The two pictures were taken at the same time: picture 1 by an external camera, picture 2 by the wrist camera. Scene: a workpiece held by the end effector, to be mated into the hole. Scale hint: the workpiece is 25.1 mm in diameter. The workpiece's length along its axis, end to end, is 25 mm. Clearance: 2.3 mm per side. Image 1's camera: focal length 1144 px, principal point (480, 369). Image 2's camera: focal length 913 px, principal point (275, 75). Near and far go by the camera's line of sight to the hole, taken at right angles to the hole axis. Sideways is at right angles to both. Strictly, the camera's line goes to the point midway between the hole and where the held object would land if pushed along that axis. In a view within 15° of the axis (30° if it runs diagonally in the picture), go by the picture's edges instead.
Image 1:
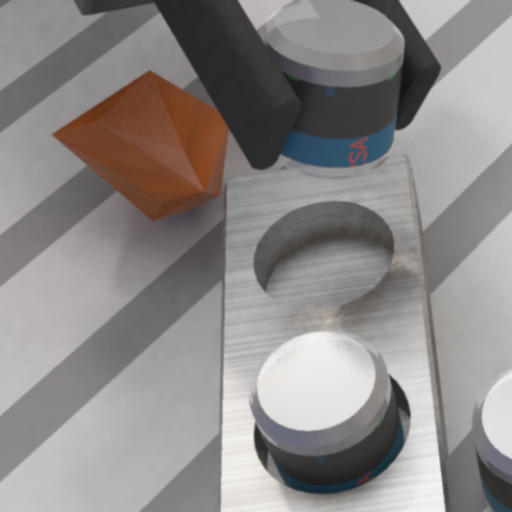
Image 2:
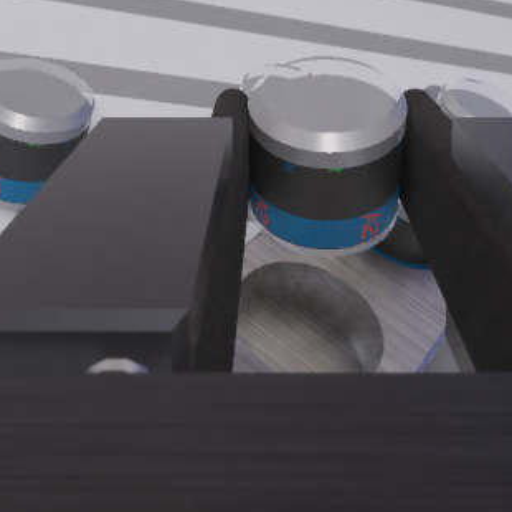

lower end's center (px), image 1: (326, 147)
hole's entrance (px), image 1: (323, 253)
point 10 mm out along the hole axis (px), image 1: (313, 220)
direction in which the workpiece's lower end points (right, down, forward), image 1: [-0.15, 0.73, 0.67]
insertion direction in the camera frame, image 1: [0.09, 0.57, 0.81]
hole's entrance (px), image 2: (309, 321)
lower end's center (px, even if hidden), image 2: (323, 213)
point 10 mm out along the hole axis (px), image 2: (328, 285)
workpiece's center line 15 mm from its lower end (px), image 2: (325, 144)
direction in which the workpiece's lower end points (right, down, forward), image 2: [0.00, 0.83, 0.56]
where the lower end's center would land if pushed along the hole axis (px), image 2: (276, 312)
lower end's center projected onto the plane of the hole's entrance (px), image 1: (350, 237)
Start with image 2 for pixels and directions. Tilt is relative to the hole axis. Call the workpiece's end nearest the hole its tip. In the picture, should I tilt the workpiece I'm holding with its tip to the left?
Yes
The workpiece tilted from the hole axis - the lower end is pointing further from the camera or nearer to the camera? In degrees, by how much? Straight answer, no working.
7 degrees further
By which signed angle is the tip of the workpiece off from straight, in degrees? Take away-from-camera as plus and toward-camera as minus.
+7°
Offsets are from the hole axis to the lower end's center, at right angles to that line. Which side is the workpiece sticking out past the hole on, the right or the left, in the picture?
left
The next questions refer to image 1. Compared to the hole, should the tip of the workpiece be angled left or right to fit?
Right.
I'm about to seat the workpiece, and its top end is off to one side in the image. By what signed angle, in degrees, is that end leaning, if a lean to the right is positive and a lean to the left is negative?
16°
